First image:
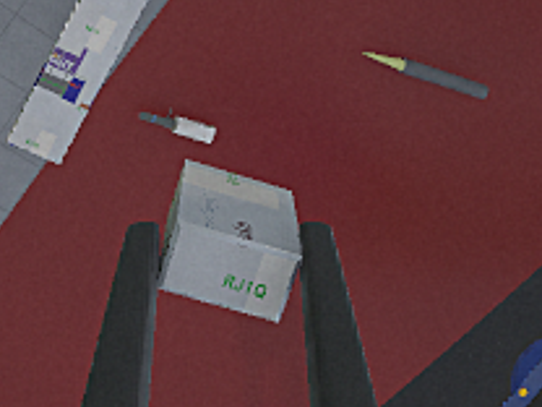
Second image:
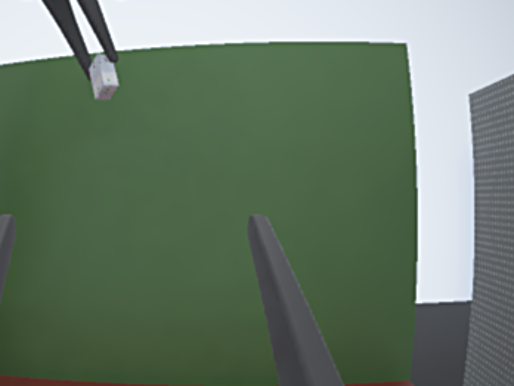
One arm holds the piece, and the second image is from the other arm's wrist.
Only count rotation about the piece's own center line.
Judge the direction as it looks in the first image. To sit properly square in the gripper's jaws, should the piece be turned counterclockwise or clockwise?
counterclockwise

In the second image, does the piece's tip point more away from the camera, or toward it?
toward

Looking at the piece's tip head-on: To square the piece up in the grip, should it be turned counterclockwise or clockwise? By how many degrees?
clockwise, 18 deg
